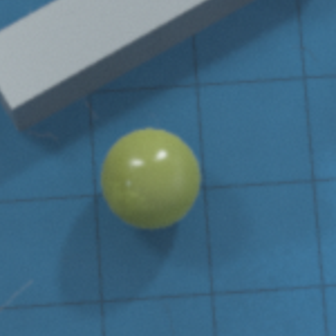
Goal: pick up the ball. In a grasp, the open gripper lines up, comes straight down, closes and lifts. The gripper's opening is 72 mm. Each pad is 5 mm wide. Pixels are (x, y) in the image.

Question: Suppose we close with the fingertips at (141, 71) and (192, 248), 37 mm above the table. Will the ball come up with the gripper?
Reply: No
